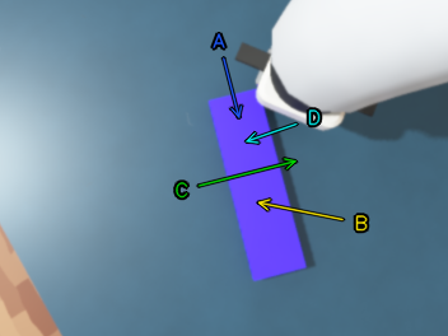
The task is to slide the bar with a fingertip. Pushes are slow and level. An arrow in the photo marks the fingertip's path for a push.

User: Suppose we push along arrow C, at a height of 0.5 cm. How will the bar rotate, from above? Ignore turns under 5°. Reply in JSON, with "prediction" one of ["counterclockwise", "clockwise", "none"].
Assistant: {"prediction": "clockwise"}
